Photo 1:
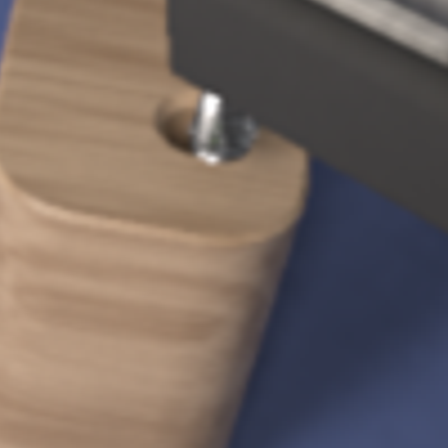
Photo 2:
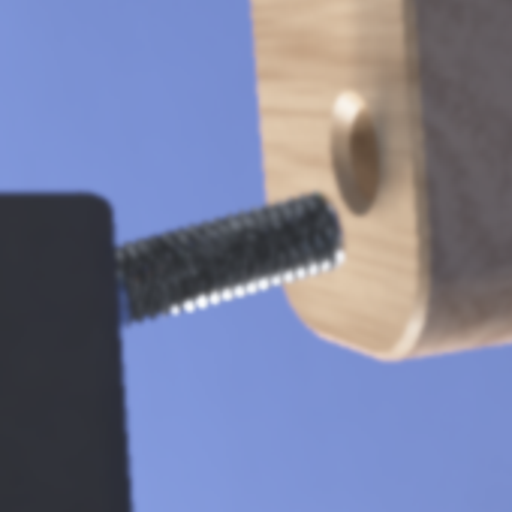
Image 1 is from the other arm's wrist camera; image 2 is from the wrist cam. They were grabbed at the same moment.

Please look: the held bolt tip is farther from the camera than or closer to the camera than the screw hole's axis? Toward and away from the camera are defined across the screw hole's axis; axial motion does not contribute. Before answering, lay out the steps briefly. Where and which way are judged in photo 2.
Photo 2: tip at [328, 229], screw hole at [354, 155]
Photo 1: tip at [220, 139], screw hole at [201, 124]
Let g be the gap along the axis, d the offset away from photo 2's camera, and s the offset downward in photo 2
s ≈ 5.0 mm
In photo 2 it looks 2.3 mm out along the axis: 0.92 g + 0.38 d - 0.01 s = 2.3
In photo 1 it looks 2.1 mm across the axis (right is positive): -0.98 d + 0.2 s = 2.1
Solving: g = 3.0 mm, d = -1.1 mm
=> Closer
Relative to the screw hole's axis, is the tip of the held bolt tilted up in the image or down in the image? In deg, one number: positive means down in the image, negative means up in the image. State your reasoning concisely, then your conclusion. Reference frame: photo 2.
Tip at [328, 229]
10 mm back along its center line: [198, 264]
If it were straight, that would be at [195, 246]
The difference has a component of 18.0 px down in the image
At about 14.27 px/mm, that's 18.0 / 14.27 = 1.3 mm
Its rear end leans asin(1.3 / 10) = 7° that way, so its tip points up in the image
=> -7
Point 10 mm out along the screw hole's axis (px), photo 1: [220, 47]
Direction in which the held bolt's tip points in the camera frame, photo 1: [0.01, 0.58, 0.82]
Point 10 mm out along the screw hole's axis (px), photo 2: [222, 171]
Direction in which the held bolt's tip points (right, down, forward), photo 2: [0.94, -0.27, 0.20]
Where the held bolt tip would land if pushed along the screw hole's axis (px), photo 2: [367, 223]
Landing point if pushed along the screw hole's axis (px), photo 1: [214, 162]
